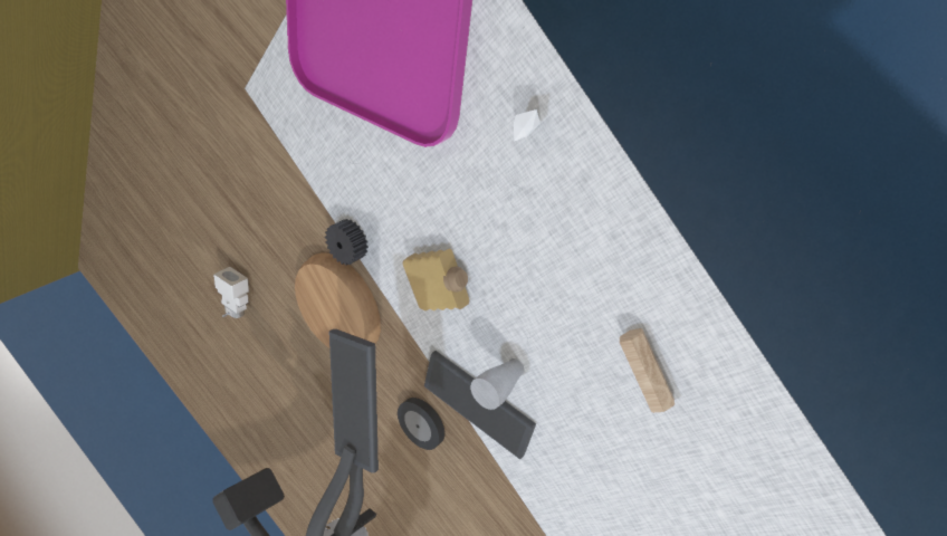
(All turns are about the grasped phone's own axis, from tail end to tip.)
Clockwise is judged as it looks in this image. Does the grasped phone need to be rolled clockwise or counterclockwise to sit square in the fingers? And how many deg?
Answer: 5° counterclockwise
